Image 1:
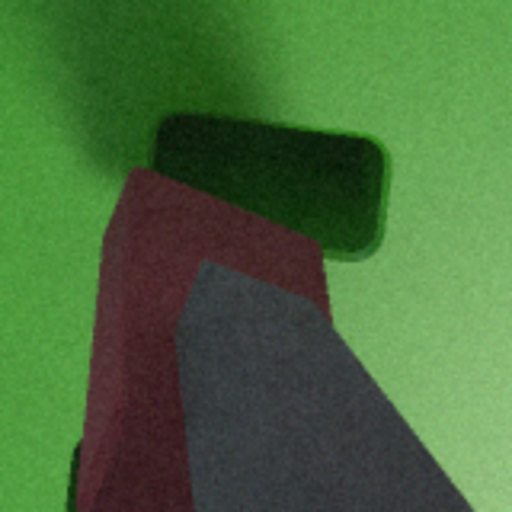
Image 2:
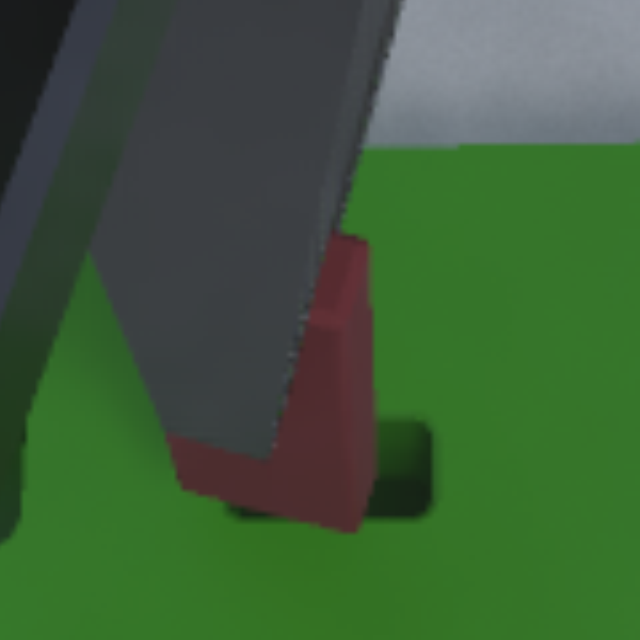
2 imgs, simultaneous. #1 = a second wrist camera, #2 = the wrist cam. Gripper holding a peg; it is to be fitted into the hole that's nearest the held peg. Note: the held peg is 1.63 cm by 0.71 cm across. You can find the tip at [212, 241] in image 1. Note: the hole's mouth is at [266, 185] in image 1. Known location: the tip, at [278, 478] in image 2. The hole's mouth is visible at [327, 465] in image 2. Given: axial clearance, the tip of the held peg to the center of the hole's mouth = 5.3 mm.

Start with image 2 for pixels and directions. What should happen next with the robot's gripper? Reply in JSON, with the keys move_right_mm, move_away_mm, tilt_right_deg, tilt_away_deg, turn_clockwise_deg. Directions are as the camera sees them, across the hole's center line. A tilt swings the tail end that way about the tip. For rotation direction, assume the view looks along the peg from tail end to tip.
{"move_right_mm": 4.5, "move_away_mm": 2.2, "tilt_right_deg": 0, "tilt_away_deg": -2, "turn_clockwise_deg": -15}
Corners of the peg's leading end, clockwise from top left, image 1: [139, 173], [310, 246], [285, 310], [113, 237]
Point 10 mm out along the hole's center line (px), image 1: [270, 236]
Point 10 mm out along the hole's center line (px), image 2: [323, 429]
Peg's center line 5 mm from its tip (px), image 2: [274, 458]
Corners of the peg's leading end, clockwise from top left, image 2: [207, 430], [367, 471], [350, 527], [189, 485]
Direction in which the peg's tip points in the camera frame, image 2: [0.10, 0.36, 0.93]
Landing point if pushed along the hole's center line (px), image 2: [281, 496]
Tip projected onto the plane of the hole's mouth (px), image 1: [211, 215]
